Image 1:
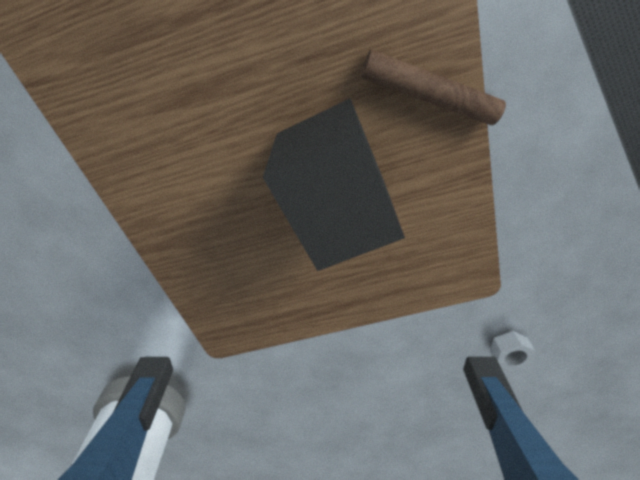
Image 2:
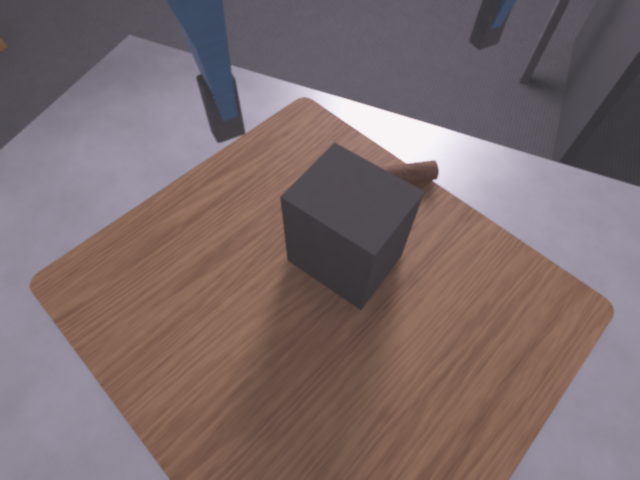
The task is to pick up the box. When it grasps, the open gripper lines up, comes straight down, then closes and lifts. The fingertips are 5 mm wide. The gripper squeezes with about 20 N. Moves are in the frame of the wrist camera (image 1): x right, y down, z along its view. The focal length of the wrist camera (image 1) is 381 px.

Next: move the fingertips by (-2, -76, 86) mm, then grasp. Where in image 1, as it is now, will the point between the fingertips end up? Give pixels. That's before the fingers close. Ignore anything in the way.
(315, 183)

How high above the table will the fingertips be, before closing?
56 mm

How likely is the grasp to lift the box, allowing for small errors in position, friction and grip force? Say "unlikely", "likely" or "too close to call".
likely
